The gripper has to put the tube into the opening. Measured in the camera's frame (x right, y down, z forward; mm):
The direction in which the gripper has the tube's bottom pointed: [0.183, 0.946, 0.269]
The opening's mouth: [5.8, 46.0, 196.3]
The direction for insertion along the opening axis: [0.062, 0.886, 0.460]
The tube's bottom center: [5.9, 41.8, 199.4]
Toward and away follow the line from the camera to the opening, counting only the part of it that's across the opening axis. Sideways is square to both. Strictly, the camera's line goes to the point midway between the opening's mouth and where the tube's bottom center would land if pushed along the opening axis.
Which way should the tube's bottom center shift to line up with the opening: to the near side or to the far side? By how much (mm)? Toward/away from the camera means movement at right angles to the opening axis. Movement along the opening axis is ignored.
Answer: 4.7 mm to the near side

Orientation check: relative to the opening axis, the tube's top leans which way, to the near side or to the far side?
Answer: Far side

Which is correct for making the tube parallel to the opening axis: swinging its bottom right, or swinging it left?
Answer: Left

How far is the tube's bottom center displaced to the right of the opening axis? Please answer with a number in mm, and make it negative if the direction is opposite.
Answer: 0.4
